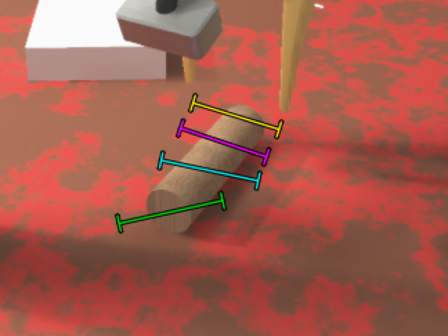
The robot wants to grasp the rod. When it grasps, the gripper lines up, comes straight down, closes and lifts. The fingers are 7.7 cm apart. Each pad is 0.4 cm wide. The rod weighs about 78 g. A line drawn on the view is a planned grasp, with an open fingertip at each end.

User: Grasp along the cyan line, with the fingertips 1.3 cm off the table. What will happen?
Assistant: It's held firmly, and lifts cleanly.
